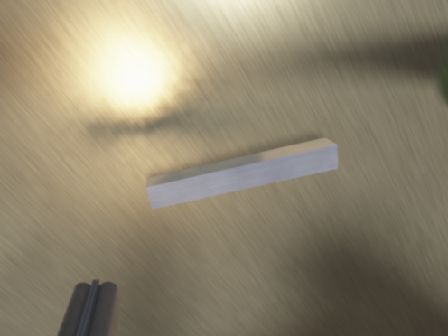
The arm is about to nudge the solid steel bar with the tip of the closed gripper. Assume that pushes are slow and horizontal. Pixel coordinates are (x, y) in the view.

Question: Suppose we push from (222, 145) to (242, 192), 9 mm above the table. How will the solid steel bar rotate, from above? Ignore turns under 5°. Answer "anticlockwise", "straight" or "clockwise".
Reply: anticlockwise
